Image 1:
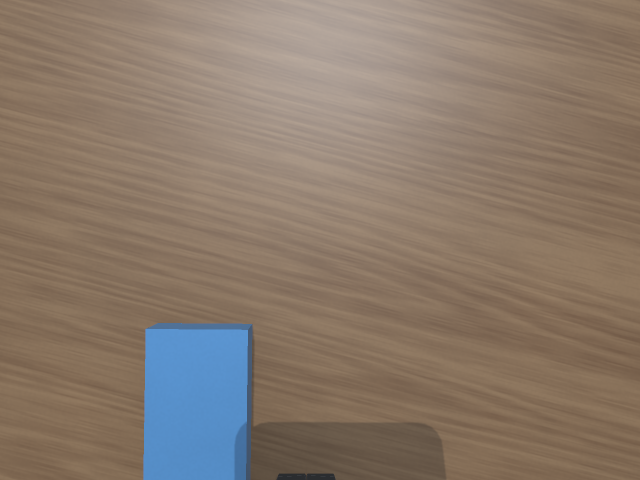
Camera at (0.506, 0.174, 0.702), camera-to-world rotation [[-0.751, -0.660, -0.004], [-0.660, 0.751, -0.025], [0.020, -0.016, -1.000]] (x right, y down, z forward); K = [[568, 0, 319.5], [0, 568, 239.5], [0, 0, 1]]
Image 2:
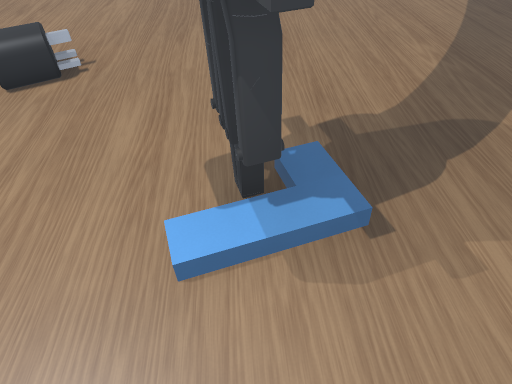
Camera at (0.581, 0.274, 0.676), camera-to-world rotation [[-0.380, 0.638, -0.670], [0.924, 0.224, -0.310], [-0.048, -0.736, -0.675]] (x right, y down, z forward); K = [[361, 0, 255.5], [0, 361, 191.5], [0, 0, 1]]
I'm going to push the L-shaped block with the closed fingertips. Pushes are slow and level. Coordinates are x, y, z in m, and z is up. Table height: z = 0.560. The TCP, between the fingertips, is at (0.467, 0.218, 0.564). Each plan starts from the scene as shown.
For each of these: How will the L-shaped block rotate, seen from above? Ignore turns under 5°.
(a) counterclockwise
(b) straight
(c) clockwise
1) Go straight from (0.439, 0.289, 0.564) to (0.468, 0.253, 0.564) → b
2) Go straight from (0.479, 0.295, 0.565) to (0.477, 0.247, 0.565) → a
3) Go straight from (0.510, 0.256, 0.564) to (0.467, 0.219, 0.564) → c
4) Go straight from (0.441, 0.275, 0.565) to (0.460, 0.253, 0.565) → b
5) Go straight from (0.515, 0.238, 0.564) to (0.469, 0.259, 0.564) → a
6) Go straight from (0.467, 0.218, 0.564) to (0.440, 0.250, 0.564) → c
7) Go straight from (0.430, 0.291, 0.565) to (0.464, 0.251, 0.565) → b
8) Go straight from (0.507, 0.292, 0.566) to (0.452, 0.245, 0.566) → a
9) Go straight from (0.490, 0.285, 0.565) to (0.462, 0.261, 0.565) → a
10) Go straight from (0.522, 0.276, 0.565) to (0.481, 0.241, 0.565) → b
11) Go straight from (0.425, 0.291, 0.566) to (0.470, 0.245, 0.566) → b
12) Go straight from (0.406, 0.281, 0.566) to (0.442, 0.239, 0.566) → a
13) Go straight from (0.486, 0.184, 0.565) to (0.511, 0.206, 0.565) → a
